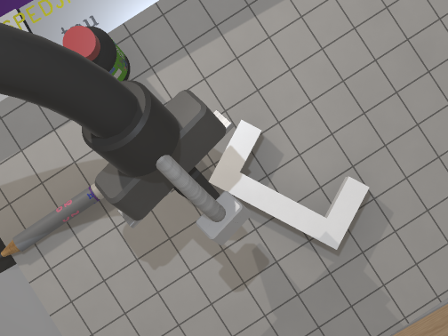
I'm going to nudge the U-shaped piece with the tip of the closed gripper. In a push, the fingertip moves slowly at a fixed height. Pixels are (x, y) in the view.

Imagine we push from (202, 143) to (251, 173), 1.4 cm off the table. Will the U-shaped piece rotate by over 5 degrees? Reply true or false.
false
